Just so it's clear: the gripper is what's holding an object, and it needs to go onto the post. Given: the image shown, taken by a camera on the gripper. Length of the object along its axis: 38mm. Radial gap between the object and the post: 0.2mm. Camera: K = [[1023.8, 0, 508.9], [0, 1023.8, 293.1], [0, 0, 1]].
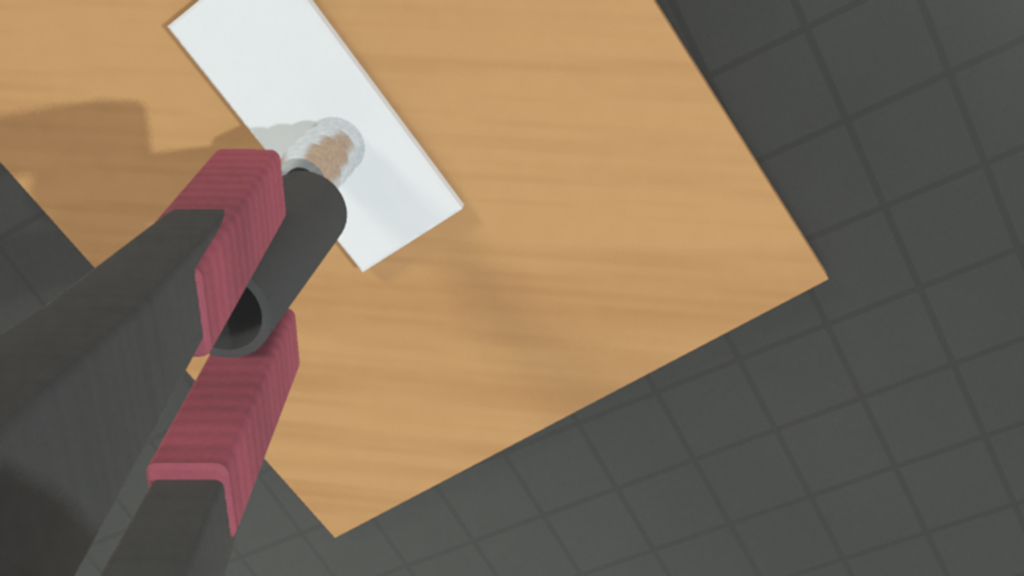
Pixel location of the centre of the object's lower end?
[307, 209]

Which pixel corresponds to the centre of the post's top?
[301, 182]

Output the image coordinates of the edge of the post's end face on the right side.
[325, 184]

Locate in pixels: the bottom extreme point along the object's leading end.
[310, 247]

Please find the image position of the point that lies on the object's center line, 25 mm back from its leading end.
[254, 271]

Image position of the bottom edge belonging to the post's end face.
[303, 207]

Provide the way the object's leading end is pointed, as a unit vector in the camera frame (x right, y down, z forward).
[0.12, -0.42, 0.90]

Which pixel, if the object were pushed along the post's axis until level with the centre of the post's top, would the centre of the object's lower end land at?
[308, 209]

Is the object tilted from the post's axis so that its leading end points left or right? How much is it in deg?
left, 1°

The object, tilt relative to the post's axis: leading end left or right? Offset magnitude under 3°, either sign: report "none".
none

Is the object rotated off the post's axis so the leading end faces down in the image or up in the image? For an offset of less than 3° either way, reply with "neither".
neither

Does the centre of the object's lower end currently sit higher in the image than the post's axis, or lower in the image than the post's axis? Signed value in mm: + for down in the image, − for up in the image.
4

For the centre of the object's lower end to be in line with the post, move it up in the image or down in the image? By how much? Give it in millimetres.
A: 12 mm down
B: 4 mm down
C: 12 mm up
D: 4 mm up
D

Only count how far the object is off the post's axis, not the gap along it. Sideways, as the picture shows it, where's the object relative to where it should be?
Too far right
